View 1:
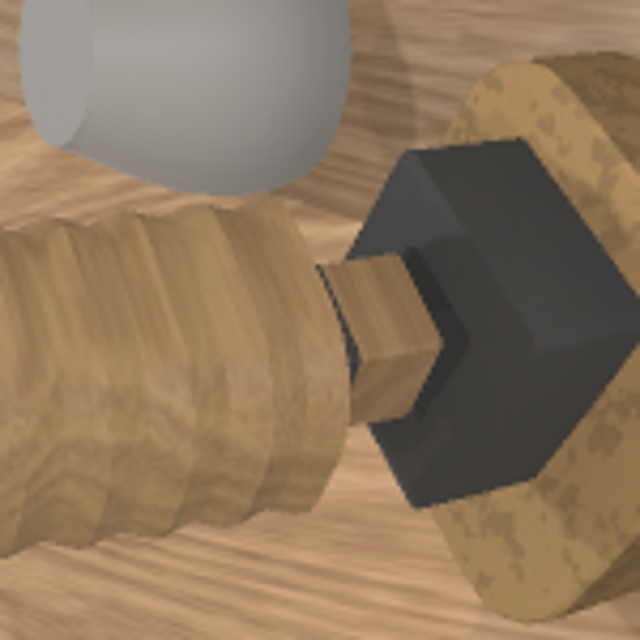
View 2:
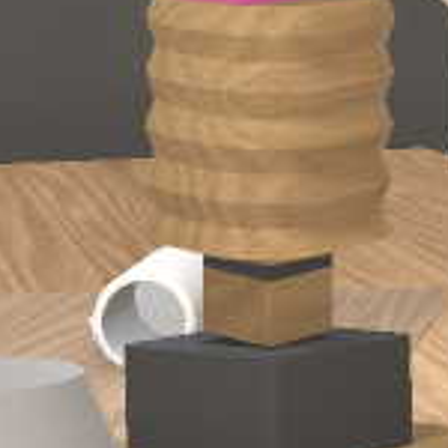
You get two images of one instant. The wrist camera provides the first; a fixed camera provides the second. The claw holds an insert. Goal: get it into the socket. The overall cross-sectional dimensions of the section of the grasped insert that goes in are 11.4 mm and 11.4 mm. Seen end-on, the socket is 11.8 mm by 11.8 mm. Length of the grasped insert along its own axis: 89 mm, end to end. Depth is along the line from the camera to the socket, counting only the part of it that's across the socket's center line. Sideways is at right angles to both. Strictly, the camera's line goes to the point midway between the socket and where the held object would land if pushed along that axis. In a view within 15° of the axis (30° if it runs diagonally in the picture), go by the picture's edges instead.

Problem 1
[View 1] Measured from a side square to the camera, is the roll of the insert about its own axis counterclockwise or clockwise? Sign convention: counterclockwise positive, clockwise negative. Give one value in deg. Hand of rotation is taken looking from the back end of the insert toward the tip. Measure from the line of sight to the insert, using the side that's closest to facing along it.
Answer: 34
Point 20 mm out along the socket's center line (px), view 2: (263, 173)
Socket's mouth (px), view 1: (414, 333)
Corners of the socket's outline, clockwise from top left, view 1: (411, 244), (469, 340), (415, 419), (363, 325)
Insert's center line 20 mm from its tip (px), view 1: (196, 367)
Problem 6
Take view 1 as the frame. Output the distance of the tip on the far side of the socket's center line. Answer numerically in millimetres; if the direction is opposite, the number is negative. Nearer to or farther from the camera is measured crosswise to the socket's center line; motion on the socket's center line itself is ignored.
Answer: 0.0
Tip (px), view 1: (403, 334)
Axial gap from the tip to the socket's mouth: 1.2 mm
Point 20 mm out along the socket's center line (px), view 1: (221, 363)
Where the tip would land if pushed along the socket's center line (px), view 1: (414, 332)
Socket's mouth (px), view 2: (267, 339)
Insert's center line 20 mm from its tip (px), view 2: (269, 167)
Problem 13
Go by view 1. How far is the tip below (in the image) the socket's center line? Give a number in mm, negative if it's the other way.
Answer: 0.0
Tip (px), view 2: (267, 330)
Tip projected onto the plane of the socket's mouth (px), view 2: (267, 339)
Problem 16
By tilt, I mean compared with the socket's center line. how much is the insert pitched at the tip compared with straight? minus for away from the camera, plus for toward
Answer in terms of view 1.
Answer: +8°
